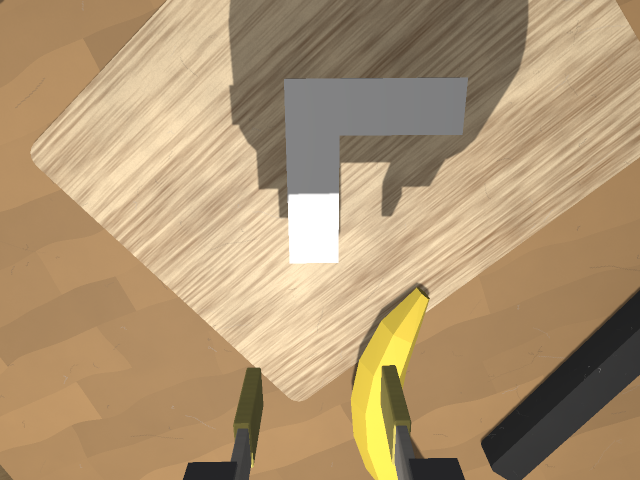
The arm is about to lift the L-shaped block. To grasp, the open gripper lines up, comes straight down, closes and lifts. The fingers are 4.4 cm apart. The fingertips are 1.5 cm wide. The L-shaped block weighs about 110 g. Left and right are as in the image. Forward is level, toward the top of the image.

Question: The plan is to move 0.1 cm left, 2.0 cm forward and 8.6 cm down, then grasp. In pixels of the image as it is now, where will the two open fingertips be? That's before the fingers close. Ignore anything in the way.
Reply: (276, 253) and (358, 251)

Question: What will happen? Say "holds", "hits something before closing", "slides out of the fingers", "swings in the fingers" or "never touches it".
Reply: never touches it

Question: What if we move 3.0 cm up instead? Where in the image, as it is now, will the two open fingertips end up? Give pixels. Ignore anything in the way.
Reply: (251, 449) and (393, 446)

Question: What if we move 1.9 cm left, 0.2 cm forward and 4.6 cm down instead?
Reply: (231, 320) and (326, 318)

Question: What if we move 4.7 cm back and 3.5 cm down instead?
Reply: (274, 421) and (366, 419)

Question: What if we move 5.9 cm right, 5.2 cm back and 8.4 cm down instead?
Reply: (384, 369) and (459, 368)

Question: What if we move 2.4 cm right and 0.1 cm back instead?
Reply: (327, 389) and (444, 387)

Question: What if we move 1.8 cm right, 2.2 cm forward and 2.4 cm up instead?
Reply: (310, 374) and (453, 372)

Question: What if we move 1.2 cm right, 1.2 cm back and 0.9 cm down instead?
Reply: (295, 397) and (405, 395)

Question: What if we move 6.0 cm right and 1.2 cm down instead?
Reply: (415, 366) and (526, 364)
